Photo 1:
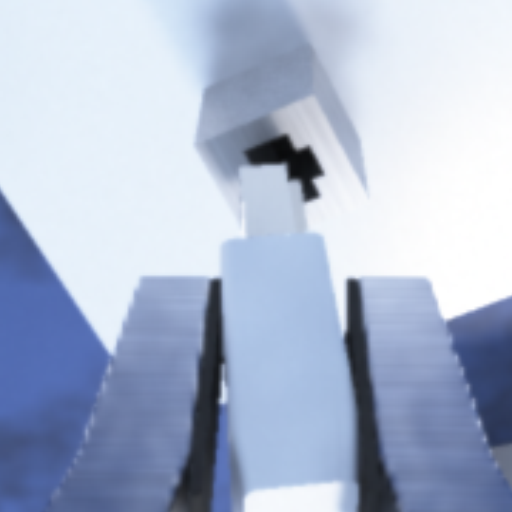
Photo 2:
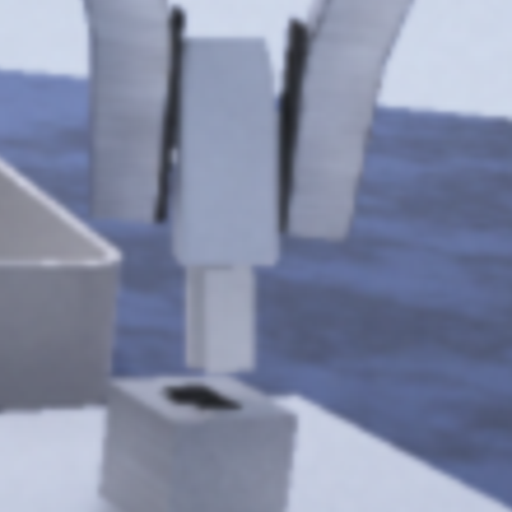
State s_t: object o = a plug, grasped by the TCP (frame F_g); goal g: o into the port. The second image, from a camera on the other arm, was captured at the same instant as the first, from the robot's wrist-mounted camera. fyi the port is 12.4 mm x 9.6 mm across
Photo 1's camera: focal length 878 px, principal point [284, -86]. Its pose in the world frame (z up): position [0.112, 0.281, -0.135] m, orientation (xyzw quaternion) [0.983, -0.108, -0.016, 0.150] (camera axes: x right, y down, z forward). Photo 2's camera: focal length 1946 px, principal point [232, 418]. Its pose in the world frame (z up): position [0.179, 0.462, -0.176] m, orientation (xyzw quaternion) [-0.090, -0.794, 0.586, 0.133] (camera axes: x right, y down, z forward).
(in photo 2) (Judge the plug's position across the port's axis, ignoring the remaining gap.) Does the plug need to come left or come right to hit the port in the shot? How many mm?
Left, 3 mm

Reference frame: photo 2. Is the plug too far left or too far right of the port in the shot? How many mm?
Right, 3 mm

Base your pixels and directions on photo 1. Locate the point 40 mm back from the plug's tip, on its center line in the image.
[294, 466]

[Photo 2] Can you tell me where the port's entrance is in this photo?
[202, 397]

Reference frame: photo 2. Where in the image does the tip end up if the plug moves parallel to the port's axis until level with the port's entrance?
[223, 398]

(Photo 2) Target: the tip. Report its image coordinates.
[226, 366]

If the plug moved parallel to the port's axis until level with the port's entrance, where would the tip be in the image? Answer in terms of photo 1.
[263, 176]

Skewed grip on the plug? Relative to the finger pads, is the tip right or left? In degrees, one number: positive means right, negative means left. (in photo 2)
+6

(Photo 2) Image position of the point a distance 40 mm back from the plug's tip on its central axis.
[222, 83]

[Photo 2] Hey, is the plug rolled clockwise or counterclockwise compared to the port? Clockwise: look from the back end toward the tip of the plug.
clockwise

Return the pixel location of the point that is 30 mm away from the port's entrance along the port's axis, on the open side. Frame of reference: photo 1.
[282, 320]

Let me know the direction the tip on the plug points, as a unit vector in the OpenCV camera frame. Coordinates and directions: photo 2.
[0.01, 0.99, 0.14]

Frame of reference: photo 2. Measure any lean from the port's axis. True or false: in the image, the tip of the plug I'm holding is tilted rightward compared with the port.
True

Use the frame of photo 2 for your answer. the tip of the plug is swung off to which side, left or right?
right

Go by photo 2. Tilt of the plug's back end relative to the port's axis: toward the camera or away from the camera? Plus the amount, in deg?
away, 8°

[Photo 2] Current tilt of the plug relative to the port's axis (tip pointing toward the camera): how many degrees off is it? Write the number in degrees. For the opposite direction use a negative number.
+8

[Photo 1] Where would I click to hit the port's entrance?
[282, 174]

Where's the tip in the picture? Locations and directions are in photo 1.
[262, 195]

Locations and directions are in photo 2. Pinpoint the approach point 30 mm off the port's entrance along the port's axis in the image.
[224, 191]

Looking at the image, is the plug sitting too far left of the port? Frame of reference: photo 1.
Yes

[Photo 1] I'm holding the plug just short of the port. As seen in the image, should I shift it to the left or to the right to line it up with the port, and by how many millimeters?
To the right, 3 mm
